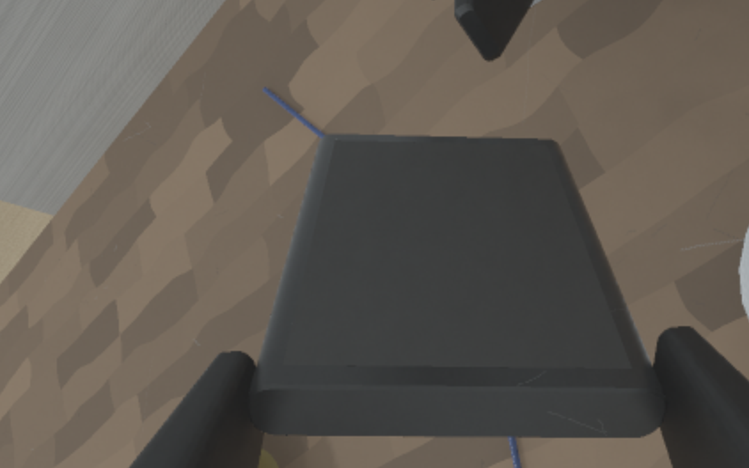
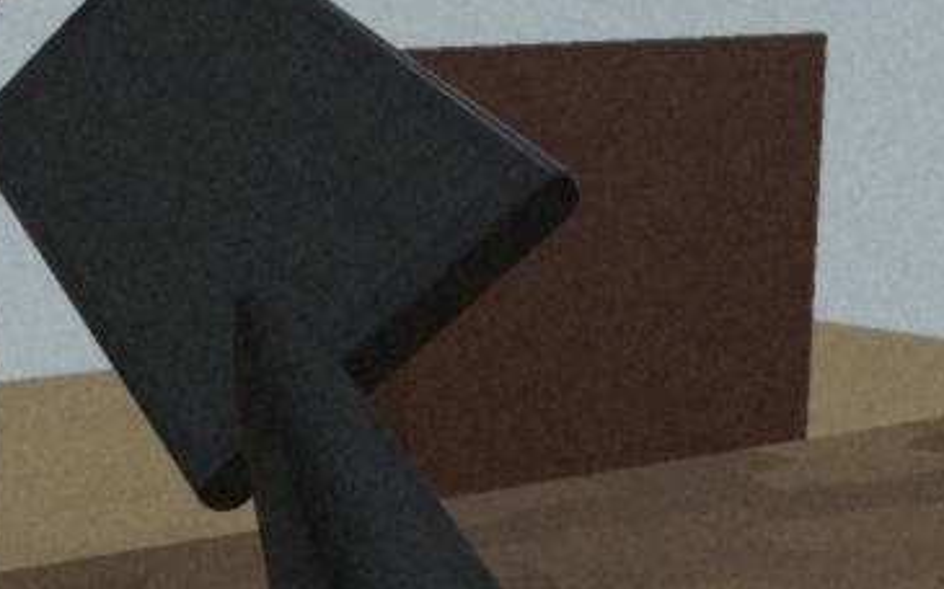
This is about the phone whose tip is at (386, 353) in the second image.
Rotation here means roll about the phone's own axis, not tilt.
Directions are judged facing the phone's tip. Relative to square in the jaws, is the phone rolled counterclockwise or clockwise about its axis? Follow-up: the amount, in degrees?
5° counterclockwise
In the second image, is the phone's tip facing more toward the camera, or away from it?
toward
